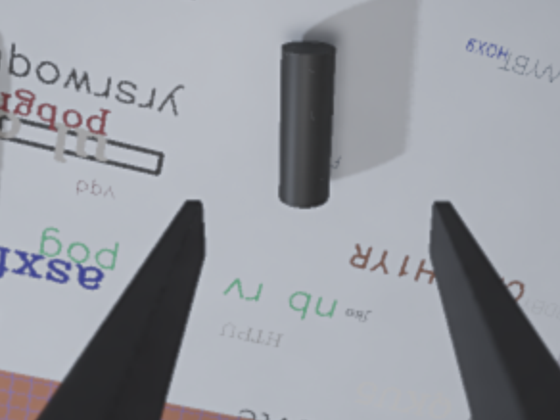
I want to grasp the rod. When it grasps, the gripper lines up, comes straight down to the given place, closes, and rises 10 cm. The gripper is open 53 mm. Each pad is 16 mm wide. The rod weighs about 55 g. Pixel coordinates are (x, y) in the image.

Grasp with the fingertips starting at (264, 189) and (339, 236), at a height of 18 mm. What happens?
A finger catches its edge, and pushes it aside.
